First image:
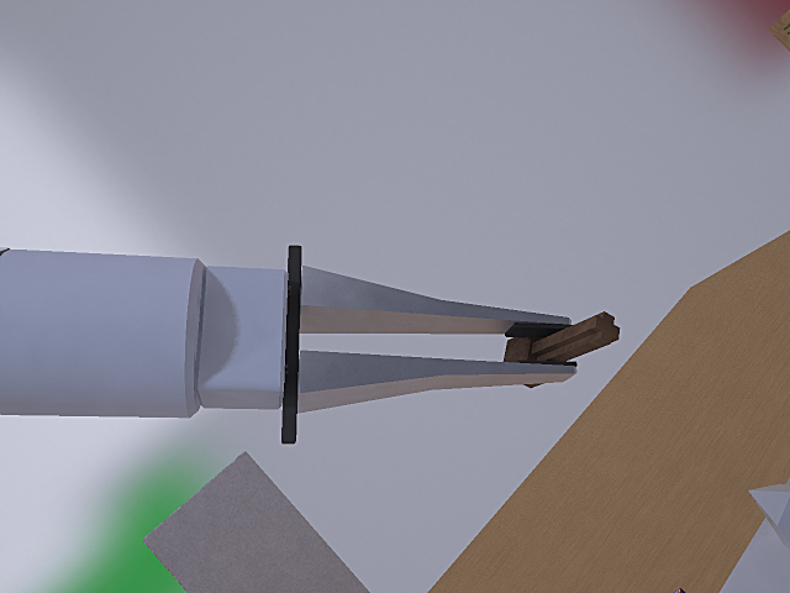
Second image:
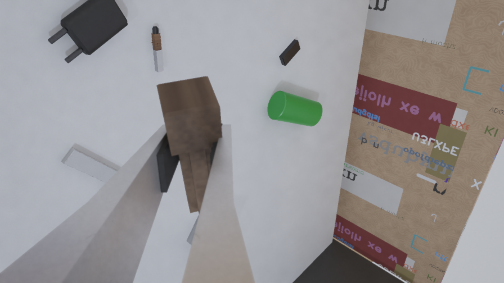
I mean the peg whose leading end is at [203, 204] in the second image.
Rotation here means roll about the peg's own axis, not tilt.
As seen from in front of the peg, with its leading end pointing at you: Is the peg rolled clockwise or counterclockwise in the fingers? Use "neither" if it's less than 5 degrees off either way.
clockwise
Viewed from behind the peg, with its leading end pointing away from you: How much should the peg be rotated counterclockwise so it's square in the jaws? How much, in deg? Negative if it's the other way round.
-17
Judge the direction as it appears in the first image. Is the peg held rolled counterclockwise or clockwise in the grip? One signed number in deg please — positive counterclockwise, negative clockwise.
-17
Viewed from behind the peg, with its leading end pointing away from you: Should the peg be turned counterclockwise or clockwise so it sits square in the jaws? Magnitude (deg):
17 degrees clockwise
